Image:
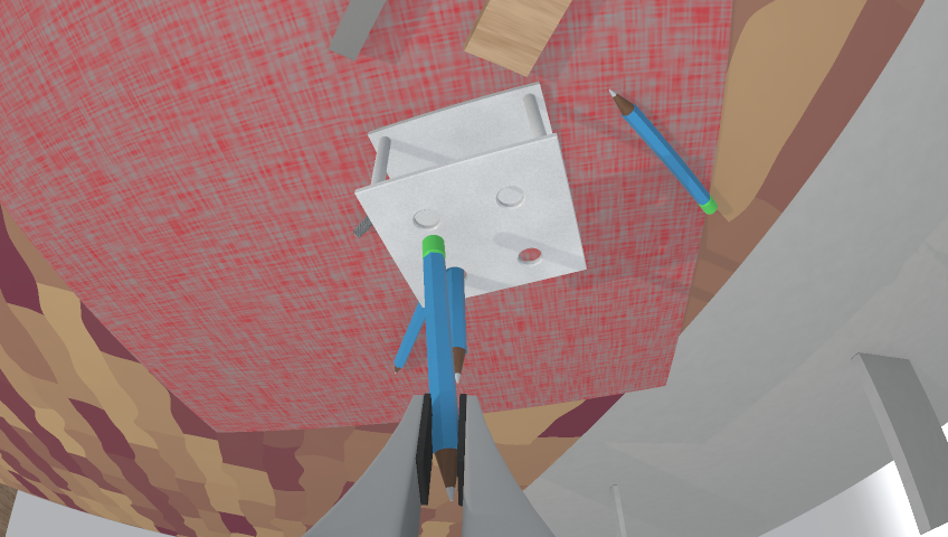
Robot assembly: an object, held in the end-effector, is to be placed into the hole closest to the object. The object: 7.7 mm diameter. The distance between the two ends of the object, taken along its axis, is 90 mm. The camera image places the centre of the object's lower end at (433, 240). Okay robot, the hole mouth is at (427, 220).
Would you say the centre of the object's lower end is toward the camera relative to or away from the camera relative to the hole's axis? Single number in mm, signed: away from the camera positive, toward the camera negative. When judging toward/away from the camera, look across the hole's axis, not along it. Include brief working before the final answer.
Leading end at (433, 240), hole at (427, 220)
Gap along the axis ≈ 12.4 mm
Pushed straight in, it lands at (433, 217)
Its miss has a component of 3.0 px toward the camera
Scale that way ≈ 2.09 px/mm
Offset = 3.0 / 2.09 = 1.4 mm
=> -1.4
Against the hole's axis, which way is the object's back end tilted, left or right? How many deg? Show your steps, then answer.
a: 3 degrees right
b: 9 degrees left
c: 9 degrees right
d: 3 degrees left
Leading end at (433, 240)
50 mm back along its center line: (441, 364)
If it were straight, that would be at (431, 363)
The difference has a component of 9.5 px right
At about 3.56 px/mm, that's 9.5 / 3.56 = 2.7 mm
Its back end leans asin(2.7 / 50) = 3° that way, so its leading end points left
=> a
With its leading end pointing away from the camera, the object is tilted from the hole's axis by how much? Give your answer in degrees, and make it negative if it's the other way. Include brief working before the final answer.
If it were straight, the object would be seen about 43° from end-on
It's seen about 44° from end-on
Its back end leans 44 - 43 = 1° away from the camera, so its leading end points toward the camera
=> -1
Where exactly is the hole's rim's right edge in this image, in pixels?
(439, 220)
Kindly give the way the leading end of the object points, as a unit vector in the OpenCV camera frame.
[-0.10, -0.74, 0.66]
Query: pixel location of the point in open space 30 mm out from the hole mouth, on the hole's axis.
(425, 281)
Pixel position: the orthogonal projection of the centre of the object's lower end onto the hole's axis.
(426, 243)
